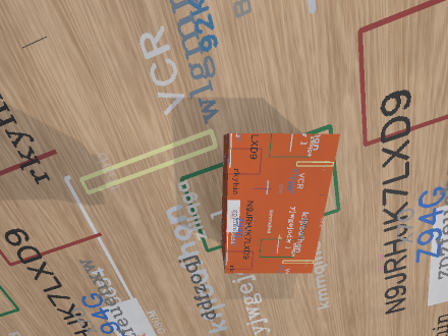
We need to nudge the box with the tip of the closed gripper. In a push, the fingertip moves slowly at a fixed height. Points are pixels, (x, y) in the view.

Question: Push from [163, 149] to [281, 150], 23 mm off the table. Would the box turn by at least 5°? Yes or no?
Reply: Yes

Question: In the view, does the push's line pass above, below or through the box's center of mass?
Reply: Above it

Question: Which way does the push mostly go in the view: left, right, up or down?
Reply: right
